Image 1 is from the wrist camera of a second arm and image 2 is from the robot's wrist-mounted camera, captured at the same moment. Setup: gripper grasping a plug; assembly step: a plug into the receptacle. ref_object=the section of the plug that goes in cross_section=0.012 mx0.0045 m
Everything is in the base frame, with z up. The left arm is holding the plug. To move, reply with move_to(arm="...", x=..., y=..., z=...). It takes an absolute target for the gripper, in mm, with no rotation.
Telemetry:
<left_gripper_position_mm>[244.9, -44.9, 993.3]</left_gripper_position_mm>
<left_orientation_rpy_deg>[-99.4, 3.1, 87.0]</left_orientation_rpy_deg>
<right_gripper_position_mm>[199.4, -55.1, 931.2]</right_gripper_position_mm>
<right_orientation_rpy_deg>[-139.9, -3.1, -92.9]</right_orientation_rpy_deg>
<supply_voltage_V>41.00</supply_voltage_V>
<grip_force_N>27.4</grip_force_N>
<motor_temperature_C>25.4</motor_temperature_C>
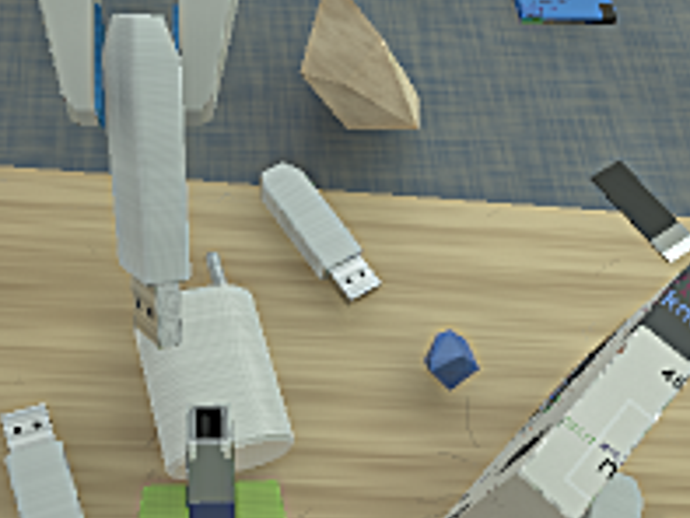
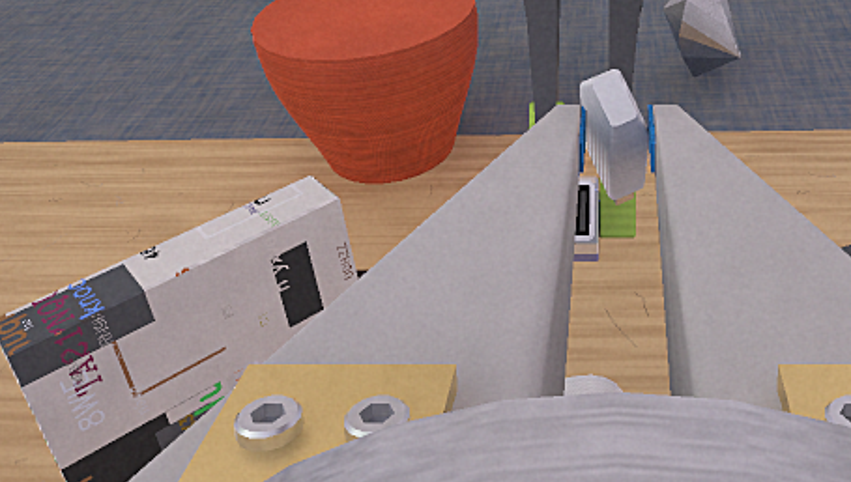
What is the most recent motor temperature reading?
25.4 C
